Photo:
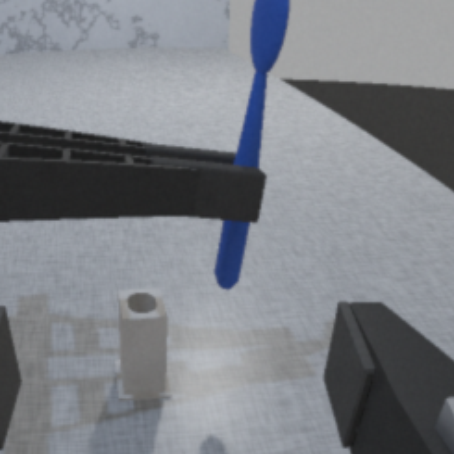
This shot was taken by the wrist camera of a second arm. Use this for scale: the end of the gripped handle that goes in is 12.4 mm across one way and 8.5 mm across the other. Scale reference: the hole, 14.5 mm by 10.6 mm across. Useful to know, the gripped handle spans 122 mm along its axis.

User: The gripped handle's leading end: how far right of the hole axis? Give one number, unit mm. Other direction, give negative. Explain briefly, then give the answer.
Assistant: Leading end at (224,285), hole at (141,302)
Gap along the axis ≈ 1.6 mm
Pushed straight in, it lands at (224,288)
Its miss has a component of 82.1 px right
Scale that way ≈ 2.64 px/mm
Offset = 82.1 / 2.64 = 31.1 mm
=> 31.1
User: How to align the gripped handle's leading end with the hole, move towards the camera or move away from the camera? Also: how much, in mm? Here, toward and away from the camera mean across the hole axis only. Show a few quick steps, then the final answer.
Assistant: Leading end at (224,285), hole at (141,302)
Gap along the axis ≈ 1.6 mm
Pushed straight in, it lands at (224,288)
Its miss has a component of 16.9 px away from the camera
Scale that way ≈ 1.39 px/mm
Offset = 16.9 / 1.39 = 12.2 mm
=> 12.2 mm towards
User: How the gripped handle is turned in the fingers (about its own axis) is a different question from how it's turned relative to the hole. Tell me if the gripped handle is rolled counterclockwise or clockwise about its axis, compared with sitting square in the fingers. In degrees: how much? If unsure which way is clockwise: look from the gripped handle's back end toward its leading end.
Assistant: 6° counterclockwise
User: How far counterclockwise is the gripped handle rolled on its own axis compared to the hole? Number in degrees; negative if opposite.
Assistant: 6
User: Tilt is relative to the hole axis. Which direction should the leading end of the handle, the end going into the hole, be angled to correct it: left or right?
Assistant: right
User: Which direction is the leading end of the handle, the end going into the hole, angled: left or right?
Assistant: left
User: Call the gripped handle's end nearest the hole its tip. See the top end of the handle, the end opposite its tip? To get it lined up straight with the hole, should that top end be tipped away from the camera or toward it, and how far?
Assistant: Toward the camera, 7 degrees.
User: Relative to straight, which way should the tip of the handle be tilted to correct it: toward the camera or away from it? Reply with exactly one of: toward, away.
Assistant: away
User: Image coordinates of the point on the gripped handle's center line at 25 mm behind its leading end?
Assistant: (236,224)
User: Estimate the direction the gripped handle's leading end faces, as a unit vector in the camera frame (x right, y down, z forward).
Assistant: [-0.11, 0.91, 0.39]
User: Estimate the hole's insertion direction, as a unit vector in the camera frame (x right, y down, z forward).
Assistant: [0.01, 0.87, 0.49]
